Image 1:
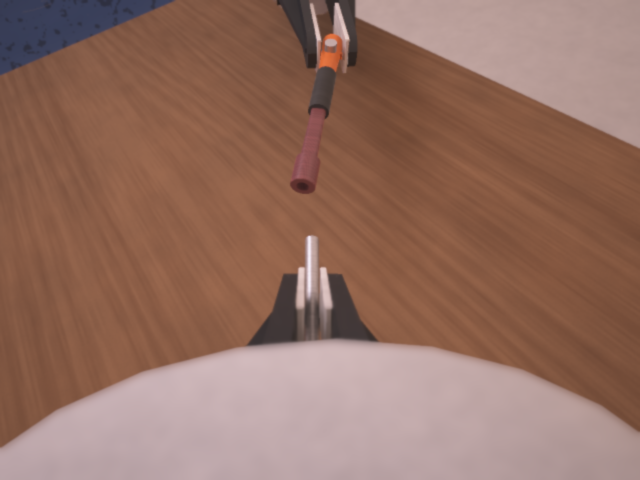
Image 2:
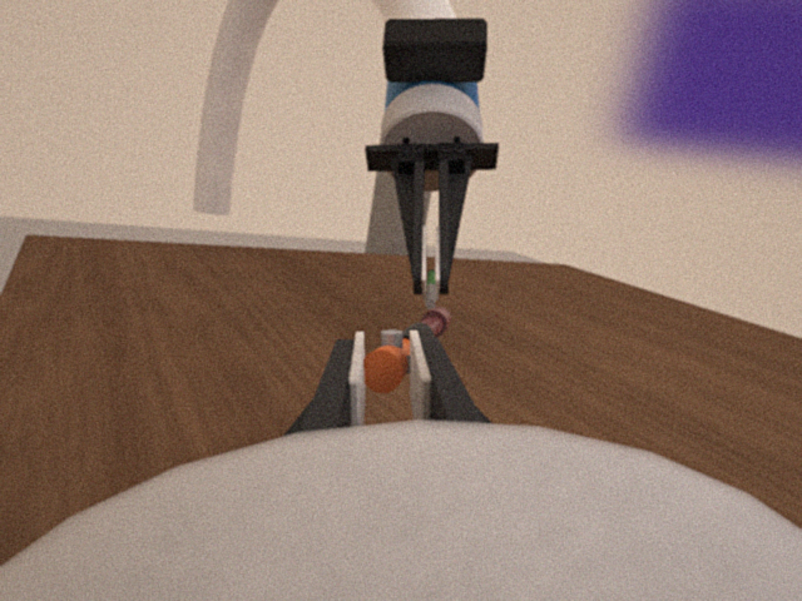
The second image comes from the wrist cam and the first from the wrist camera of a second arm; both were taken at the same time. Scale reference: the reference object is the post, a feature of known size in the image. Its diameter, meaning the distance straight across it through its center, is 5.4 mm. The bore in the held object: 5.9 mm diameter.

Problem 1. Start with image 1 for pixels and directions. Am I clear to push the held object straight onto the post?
No. Swing the held object's back end 9 deg left and 3 deg to the far side, pivoting on its leading end. Shift the held object 4.0 mm right and 2.0 mm to the near side. Then push it straight on.
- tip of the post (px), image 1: (311, 239)
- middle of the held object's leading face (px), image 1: (302, 186)
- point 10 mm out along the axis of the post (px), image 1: (311, 219)
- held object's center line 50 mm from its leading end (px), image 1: (319, 107)
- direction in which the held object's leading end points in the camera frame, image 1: [-0.15, 0.86, -0.49]
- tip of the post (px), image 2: (430, 304)
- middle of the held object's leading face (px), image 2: (438, 319)
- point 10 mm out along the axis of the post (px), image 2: (430, 307)
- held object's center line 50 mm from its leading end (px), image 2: (418, 338)
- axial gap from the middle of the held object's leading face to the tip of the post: 29.1 mm
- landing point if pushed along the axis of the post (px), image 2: (438, 308)
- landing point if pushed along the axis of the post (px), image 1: (302, 242)

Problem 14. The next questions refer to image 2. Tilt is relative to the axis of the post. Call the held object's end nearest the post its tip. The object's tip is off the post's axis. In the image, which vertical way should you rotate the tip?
Up

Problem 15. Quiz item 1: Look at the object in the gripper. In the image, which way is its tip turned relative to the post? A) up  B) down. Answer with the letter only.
B

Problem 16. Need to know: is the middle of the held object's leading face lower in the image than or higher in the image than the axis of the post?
lower

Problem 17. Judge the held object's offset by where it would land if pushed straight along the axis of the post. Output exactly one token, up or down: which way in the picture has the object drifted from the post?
down
